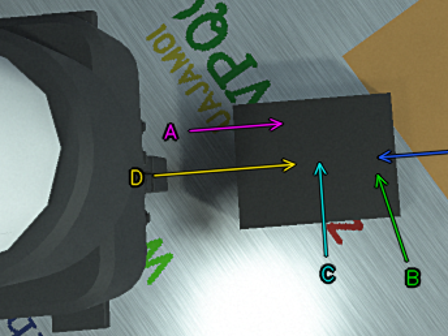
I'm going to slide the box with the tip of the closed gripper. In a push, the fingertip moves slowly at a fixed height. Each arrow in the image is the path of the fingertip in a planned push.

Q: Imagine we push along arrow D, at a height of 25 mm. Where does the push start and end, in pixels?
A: From [154, 175] to [294, 164]

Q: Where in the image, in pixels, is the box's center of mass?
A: [318, 161]

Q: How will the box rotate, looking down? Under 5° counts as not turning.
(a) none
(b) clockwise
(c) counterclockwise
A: a
